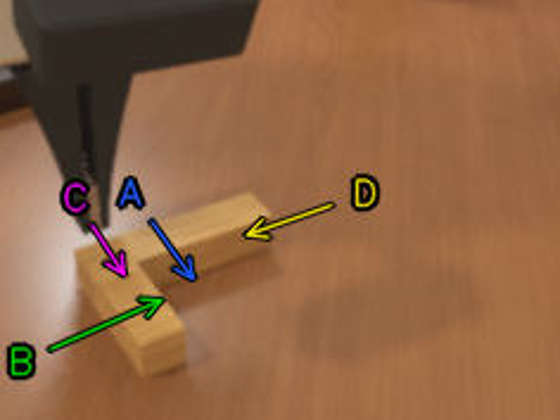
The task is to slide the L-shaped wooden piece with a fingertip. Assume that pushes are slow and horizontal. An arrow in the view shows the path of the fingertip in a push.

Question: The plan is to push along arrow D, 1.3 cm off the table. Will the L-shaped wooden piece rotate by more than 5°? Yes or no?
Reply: No
